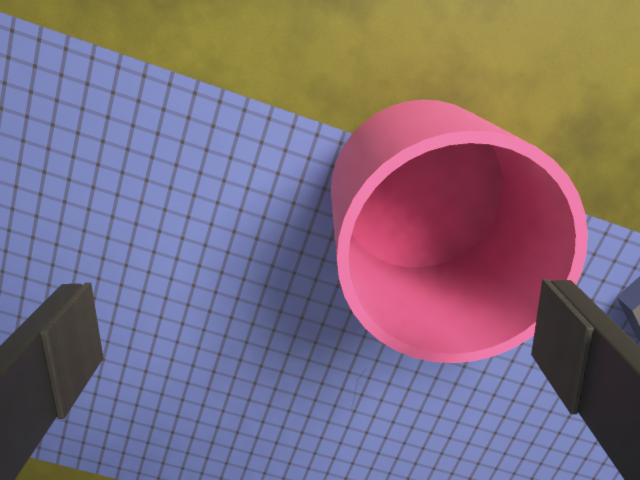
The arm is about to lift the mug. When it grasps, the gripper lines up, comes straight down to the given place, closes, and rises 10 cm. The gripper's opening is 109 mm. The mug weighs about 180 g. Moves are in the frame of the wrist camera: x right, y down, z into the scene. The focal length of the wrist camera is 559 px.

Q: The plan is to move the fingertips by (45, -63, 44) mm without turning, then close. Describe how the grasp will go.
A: A finger catches its edge, and pushes it aside.
